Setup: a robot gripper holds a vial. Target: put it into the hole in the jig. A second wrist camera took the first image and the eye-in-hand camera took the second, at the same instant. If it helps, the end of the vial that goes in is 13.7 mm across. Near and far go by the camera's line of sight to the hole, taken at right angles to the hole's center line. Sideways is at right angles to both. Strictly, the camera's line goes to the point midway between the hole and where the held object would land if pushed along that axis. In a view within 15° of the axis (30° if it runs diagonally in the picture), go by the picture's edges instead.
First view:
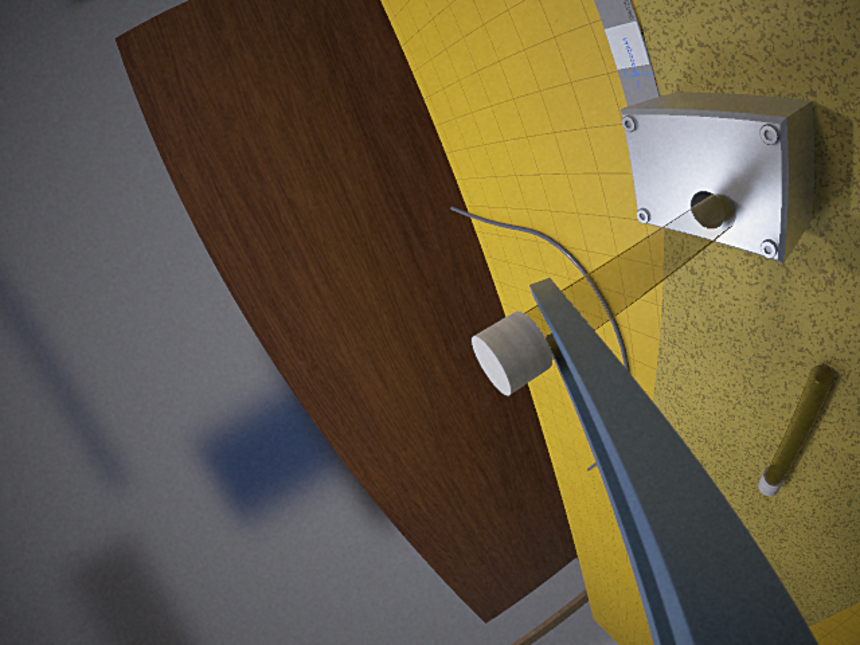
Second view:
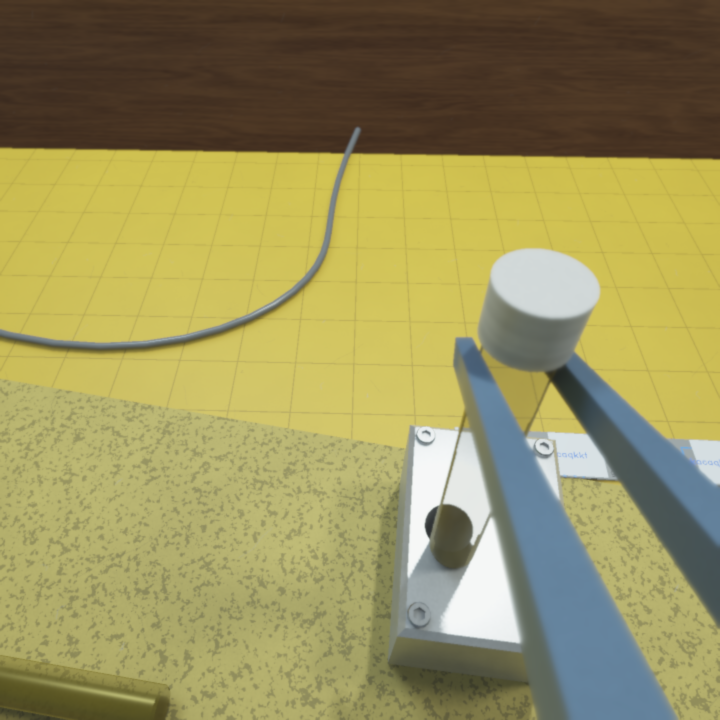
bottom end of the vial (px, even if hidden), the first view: (720, 211)
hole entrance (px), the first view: (707, 210)
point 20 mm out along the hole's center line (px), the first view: (682, 229)
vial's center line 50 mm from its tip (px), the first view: (639, 269)
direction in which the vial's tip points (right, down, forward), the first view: [0.86, -0.48, 0.19]
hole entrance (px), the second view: (448, 526)
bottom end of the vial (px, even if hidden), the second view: (452, 546)
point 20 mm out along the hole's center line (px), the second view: (459, 500)
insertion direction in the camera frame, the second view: [0.00, 0.61, 0.79]
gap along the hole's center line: 0.6 mm
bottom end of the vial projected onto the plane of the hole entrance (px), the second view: (451, 547)
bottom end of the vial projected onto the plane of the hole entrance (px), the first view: (721, 211)

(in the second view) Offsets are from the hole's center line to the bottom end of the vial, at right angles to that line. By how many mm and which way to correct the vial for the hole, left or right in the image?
3.1 mm left

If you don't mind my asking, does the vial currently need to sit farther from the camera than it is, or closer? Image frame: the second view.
farther

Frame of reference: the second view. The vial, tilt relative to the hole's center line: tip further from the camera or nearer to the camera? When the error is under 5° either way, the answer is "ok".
ok

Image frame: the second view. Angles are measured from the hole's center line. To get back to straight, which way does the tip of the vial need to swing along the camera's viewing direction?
Away from the camera

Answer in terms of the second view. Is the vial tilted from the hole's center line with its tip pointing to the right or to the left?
right

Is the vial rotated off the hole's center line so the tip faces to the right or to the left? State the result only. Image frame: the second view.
right
